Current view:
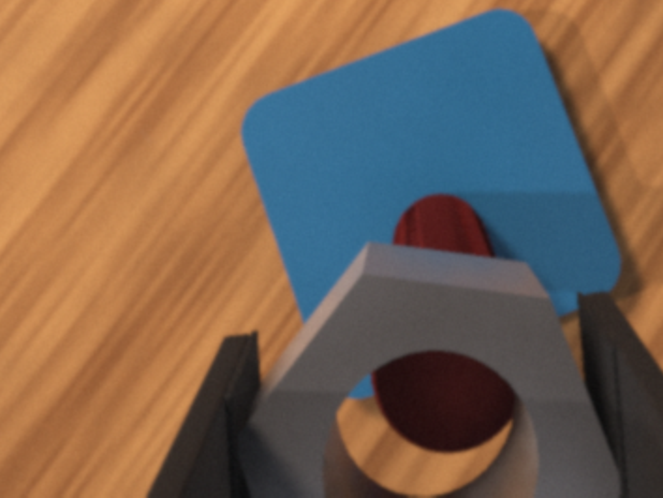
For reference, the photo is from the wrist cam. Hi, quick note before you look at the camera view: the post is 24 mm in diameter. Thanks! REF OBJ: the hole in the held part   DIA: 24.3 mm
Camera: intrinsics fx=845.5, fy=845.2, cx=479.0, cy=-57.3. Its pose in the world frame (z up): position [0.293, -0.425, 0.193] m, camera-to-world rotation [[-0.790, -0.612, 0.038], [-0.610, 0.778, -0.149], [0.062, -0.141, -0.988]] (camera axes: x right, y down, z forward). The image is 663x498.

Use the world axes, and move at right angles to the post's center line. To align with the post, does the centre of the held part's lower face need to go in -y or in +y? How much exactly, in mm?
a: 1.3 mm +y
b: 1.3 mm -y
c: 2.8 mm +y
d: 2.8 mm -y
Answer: d

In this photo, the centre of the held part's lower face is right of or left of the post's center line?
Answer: left

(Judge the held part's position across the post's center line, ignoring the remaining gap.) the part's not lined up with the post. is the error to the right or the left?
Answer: to the left

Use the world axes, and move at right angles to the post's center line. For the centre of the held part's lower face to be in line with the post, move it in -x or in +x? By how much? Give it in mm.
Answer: 2.2 mm -x

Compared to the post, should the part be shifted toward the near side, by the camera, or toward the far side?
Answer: Toward the near side, 0.7 mm.

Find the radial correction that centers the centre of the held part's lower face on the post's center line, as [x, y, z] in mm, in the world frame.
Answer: [-2.2, -2.8, 0.0]

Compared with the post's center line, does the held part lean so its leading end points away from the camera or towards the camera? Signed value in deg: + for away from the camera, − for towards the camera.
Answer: +1

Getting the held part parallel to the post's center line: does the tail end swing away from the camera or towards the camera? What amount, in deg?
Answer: 1° away

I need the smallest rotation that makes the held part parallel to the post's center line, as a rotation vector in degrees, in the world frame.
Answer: [-2, 0, 0]

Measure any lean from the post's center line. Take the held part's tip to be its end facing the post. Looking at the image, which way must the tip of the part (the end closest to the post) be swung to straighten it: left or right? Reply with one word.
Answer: right
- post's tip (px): (450, 370)
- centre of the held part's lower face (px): (426, 398)
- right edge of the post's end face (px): (524, 365)
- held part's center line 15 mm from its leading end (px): (430, 444)
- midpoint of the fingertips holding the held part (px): (426, 401)
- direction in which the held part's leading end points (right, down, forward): [-0.09, 0.16, 0.98]
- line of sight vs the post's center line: 19°

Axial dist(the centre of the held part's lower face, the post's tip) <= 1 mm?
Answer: no
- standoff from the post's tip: 7.6 mm
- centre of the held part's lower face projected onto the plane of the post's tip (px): (426, 377)
